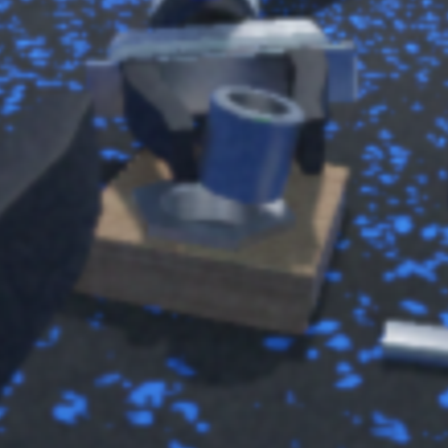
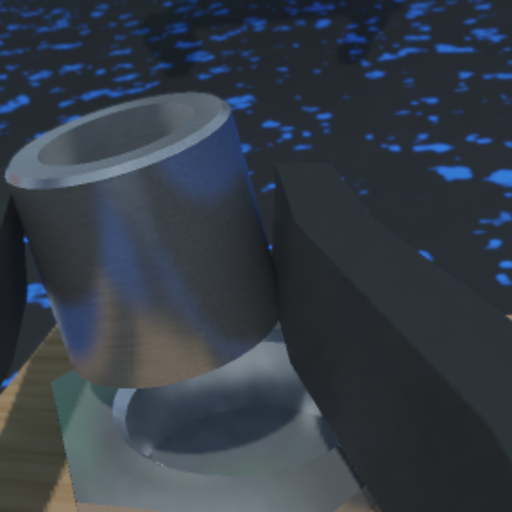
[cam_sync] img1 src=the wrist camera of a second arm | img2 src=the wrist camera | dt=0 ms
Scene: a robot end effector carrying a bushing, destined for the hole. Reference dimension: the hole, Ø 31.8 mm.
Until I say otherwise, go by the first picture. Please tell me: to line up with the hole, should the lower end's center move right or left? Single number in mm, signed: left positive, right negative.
+7.9
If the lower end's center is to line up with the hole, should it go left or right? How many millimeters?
Left, 7.9 mm
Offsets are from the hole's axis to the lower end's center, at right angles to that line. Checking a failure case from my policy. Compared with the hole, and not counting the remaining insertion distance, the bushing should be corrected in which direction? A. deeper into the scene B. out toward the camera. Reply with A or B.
A
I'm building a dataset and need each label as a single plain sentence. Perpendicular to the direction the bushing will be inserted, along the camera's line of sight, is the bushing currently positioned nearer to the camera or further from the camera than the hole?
It is positioned nearer to the camera.
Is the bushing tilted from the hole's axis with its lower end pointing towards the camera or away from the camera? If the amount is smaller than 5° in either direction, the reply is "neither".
neither
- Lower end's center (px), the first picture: (238, 183)
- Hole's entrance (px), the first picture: (212, 203)
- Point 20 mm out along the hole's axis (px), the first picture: (217, 146)
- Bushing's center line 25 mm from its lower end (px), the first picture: (256, 112)
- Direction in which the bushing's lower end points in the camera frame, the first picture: [-0.23, 0.93, 0.29]
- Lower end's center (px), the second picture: (175, 325)
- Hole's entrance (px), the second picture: (241, 393)
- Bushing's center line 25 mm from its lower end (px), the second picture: (121, 155)
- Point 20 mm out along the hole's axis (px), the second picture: (223, 257)
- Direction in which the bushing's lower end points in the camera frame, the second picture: [0.28, 0.91, 0.31]
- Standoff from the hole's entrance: 9.1 mm
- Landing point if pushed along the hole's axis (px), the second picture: (184, 383)
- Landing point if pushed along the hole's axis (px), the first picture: (236, 209)
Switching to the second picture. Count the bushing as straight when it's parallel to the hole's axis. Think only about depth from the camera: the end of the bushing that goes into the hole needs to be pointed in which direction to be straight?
Away from the camera
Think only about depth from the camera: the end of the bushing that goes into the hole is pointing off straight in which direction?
Toward the camera
